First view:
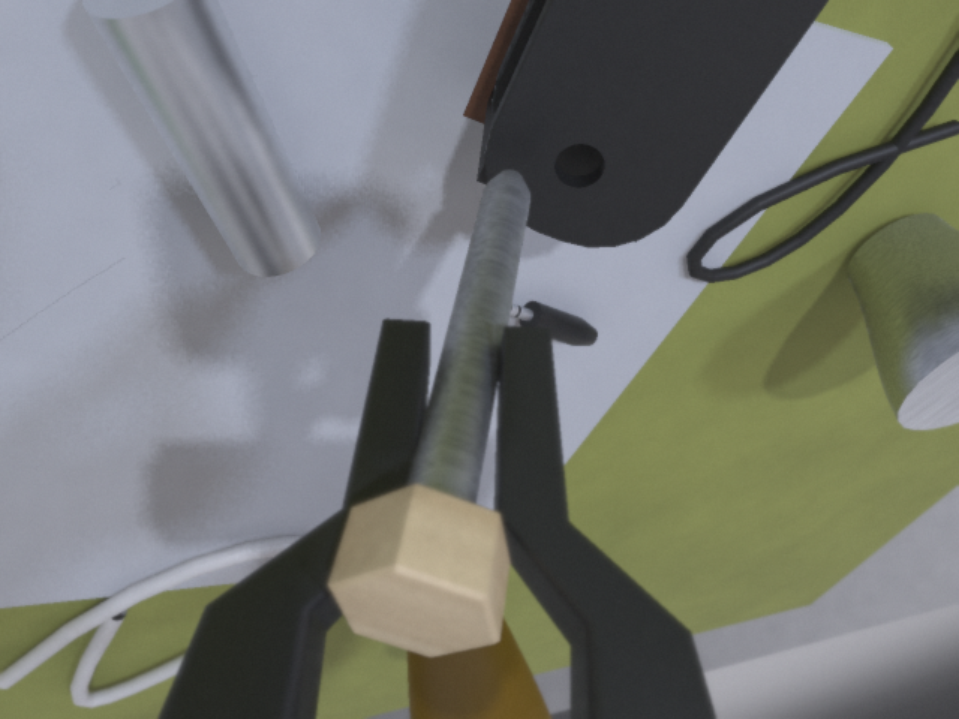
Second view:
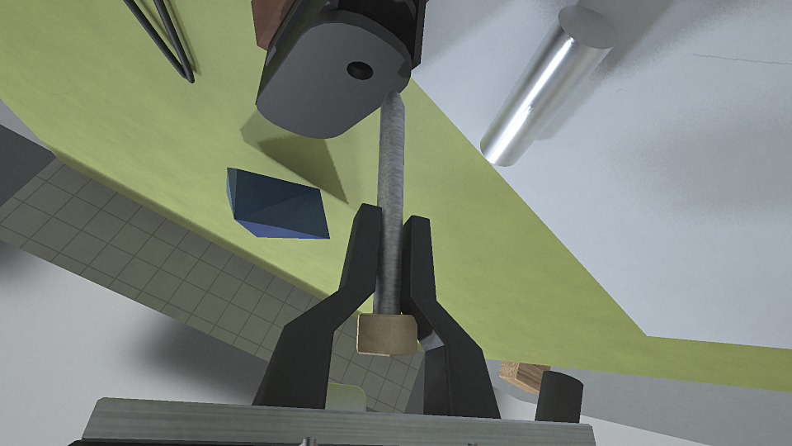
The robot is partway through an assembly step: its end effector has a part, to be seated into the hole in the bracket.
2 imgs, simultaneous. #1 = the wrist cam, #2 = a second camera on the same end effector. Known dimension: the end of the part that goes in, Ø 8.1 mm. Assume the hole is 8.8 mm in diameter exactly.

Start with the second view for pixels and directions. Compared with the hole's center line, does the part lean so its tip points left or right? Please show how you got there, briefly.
Tip at [393, 95]
50 mm back along its center line: [388, 244]
If it were straight, that would be at [376, 242]
The difference has a component of 12.3 px right
At about 3.37 px/mm, that's 12.3 / 3.37 = 3.6 mm
Its rear end leans asin(3.6 / 50) = 4° that way, so its tip points left
Final answer: left

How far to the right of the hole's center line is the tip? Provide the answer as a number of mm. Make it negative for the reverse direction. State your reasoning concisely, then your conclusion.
Tip at [393, 95], hole at [360, 71]
Gap along the axis ≈ 5.7 mm
Pushed straight in, it lands at [394, 80]
Its miss has a component of 35.8 px right
Scale that way ≈ 3.03 px/mm
Offset = 35.8 / 3.03 = 11.8 mm
Final answer: 11.8

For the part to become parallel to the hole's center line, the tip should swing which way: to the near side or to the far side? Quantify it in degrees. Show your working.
Tip at [393, 95]
50 mm back along its center line: [388, 244]
If it were straight, that would be at [376, 242]
The difference has a component of 0.5 px to the far side
At about 0.7 px/mm, that's 0.5 / 0.7 = 0.7 mm
Its rear end leans asin(0.7 / 50) = 1° that way, so its tip points to the near side
Final answer: far side, 1°

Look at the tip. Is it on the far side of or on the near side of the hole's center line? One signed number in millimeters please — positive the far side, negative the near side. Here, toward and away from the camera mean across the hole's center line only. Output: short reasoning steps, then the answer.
The second view: tip at [393, 95], hole at [360, 71]
The first view: tip at [510, 181], hole at [579, 166]
Let g be the gap along the axis, d the offset away from the second view's camera, and s the offset to the right in the second view
s ≈ 11.8 mm
In the second view it looks 5.2 mm out along the axis: 0.79 g + 0.61 d - 0.04 s = 5.2
In the first view it looks 1.7 mm out along the axis: 0.52 g - 0.85 d + 0.03 s = 1.7
Solving: g = 5.7 mm, d = 1.9 mm
Final answer: 1.9
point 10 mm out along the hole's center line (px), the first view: [580, 198]
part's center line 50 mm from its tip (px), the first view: [463, 395]
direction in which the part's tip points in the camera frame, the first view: [0.15, -0.70, 0.70]
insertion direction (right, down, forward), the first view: [0.08, -0.70, 0.71]
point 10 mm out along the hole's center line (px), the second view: [356, 97]
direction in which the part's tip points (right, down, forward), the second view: [0.02, -0.97, 0.23]
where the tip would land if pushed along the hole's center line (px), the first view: [511, 163]

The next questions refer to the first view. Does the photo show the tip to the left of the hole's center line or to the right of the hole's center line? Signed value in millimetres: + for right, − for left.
-11.9
